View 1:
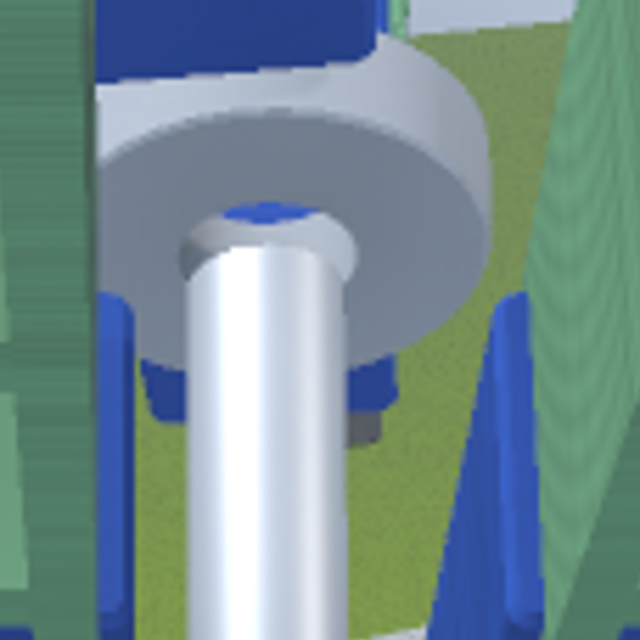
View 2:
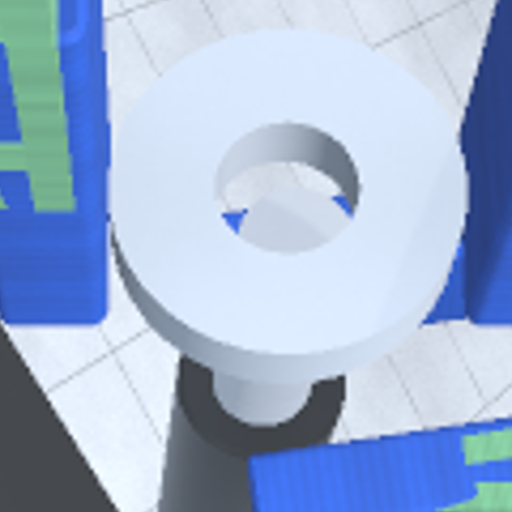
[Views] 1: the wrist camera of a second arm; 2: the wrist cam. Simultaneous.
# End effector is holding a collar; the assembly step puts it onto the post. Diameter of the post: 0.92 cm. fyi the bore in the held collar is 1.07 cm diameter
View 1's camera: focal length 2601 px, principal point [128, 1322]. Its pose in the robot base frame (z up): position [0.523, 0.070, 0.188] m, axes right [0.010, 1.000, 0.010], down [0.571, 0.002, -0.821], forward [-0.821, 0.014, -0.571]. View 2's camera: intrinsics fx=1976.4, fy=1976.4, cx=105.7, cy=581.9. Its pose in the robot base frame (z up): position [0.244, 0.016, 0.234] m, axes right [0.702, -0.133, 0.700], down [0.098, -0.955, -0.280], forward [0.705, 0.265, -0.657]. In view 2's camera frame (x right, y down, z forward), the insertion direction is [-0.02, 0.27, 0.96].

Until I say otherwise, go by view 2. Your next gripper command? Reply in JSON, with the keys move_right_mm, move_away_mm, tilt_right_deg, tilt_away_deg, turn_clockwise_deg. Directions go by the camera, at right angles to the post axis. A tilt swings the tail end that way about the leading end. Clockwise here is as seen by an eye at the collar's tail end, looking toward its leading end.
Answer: {"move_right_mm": 1.4, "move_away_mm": 0.3, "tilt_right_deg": 3, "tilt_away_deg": 0, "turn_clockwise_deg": 0}
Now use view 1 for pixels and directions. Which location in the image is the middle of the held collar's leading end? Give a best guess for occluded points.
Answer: [267, 259]
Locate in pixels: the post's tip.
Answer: [265, 289]
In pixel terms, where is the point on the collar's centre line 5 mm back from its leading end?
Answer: [267, 184]
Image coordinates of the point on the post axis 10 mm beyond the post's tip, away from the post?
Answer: [264, 134]
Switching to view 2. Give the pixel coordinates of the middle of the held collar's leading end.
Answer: [282, 224]
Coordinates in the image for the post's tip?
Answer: [297, 240]
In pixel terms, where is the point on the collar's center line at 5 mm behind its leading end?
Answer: [286, 194]
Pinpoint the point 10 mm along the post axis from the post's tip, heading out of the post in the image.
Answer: [312, 181]
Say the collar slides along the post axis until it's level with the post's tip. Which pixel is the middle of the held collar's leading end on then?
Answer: [279, 239]
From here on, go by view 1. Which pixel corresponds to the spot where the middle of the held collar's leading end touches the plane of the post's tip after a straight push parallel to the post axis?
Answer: [267, 302]
